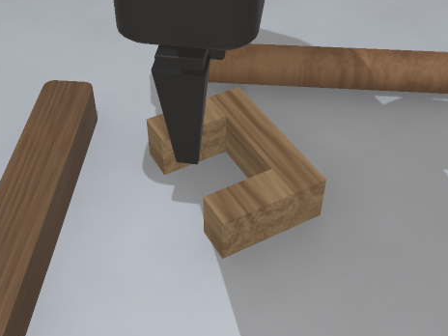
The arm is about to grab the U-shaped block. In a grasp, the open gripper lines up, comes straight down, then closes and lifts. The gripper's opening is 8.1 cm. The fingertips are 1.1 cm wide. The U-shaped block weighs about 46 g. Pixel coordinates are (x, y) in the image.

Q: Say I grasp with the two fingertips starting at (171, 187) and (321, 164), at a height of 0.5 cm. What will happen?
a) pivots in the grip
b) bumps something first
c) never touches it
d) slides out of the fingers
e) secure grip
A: e
